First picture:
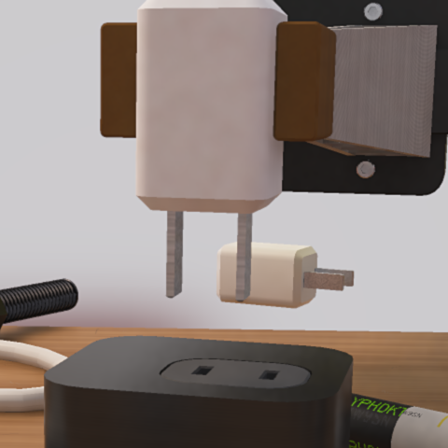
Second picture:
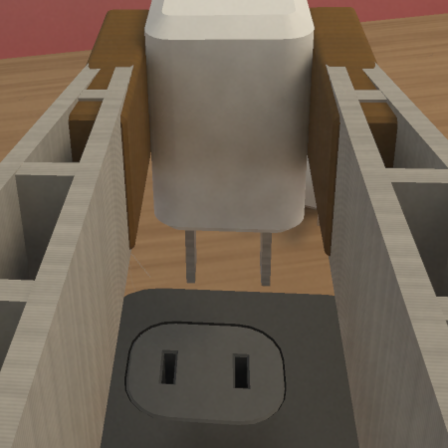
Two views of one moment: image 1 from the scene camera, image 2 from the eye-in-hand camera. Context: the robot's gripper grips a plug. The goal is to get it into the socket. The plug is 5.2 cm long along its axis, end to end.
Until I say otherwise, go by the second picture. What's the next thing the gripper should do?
Move the plug 4.2 mm to the left and 7.2 mm nearer to the camera. Then guide it straight in.
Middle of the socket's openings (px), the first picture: (235, 372)
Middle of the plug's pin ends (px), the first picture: (208, 297)
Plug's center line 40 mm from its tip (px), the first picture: (213, 70)
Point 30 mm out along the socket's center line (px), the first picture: (240, 212)
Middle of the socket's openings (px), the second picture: (204, 368)
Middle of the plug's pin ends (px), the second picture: (228, 273)
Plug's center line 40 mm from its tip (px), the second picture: (228, 67)
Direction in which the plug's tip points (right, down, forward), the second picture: [0.06, 0.90, 0.43]
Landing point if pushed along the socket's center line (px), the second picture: (228, 338)
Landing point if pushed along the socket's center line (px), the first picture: (206, 379)
